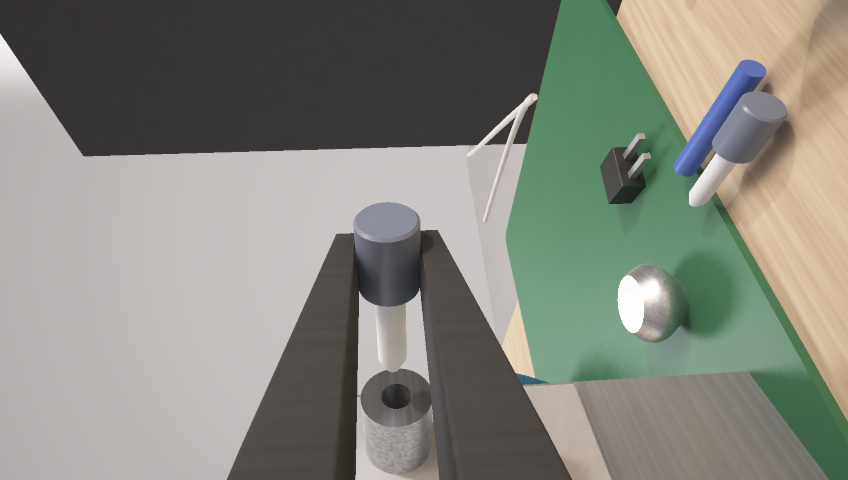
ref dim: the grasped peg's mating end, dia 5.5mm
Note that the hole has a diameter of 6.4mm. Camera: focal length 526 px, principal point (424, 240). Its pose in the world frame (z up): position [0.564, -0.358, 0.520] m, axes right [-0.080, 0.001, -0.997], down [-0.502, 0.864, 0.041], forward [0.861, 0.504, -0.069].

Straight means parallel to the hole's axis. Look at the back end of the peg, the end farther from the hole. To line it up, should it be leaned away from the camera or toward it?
Away
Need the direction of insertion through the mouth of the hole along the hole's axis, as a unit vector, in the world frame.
[0.08, 1.00, 0.00]
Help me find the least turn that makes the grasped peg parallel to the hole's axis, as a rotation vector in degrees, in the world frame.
[0, 0, 3]
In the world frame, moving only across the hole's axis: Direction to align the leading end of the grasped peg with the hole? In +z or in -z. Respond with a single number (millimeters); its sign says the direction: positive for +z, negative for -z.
-0.5
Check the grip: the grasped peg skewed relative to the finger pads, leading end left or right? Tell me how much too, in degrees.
0°
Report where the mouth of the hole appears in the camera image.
(396, 396)
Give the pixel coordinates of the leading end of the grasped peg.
(393, 367)
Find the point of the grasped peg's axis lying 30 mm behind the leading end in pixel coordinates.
(388, 251)
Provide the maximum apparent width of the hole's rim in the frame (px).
31 px
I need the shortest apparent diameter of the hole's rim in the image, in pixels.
25 px
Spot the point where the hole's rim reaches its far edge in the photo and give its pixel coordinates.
(396, 383)
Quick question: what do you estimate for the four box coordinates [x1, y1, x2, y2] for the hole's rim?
[381, 383, 412, 408]
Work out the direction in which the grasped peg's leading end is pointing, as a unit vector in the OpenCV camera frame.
[-0.01, 0.79, 0.62]
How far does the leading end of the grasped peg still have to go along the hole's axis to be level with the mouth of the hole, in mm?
8.3 mm
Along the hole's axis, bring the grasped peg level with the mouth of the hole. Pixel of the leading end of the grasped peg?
(394, 394)
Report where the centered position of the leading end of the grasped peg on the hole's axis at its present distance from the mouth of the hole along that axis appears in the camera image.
(395, 369)
